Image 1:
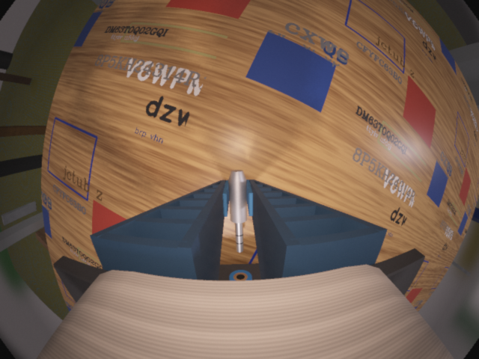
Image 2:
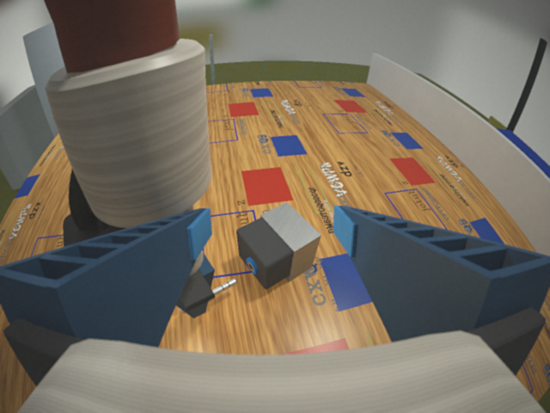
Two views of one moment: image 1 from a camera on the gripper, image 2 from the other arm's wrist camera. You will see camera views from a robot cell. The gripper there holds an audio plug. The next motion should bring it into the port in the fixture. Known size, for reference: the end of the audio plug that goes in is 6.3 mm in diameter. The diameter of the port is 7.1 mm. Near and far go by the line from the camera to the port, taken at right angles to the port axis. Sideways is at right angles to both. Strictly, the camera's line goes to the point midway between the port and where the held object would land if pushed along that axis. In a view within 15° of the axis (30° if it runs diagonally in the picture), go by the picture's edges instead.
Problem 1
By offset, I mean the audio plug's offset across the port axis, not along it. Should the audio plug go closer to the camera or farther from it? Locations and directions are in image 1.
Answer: Closer

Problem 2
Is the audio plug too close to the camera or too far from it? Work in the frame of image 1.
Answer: Too far

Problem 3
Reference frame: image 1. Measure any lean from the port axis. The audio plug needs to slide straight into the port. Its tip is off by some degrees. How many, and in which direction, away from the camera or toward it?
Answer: 2 degrees, away from the camera.

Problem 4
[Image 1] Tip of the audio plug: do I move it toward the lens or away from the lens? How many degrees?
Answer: Toward the lens, 2°
